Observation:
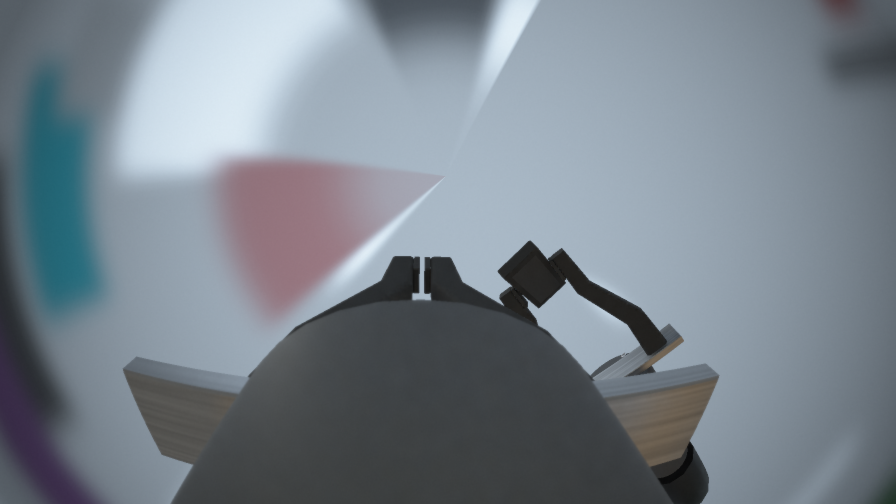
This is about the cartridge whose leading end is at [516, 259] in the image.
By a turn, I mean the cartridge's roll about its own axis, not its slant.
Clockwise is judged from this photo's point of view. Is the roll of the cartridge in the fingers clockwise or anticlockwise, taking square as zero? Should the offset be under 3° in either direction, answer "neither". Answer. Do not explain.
anticlockwise
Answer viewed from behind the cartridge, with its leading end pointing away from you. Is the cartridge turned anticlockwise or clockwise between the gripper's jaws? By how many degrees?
9° clockwise
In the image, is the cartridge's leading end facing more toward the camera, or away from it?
toward
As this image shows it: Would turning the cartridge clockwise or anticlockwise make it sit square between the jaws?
clockwise
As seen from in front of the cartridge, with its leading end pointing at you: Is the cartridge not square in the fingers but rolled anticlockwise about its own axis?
yes
